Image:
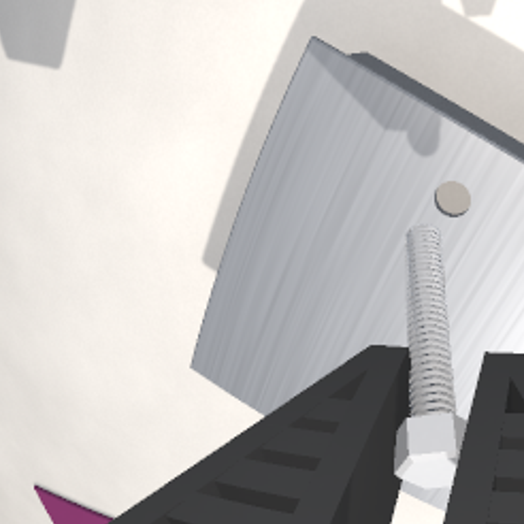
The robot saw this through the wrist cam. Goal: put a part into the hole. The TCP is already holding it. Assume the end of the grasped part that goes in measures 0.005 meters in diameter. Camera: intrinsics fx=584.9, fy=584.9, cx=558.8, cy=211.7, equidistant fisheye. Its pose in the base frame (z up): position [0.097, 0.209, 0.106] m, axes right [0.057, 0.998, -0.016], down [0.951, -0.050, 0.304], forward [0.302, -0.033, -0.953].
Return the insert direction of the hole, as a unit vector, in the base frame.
[0.00, 0.00, -1.00]
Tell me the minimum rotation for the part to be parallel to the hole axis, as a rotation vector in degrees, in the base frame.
[11, -24, 0]
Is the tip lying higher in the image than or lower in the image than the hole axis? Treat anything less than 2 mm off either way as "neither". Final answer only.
neither
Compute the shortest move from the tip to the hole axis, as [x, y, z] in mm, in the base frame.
[-1.2, 1.6, 0.0]
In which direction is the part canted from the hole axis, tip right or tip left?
left
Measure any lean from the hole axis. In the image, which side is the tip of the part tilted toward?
Left
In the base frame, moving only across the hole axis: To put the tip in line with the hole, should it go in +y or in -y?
+y
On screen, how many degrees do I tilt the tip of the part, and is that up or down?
23°, down
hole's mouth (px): [452, 199]
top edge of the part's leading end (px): [422, 222]
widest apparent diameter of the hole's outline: 38 px
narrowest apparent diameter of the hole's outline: 35 px
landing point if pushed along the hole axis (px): [443, 207]
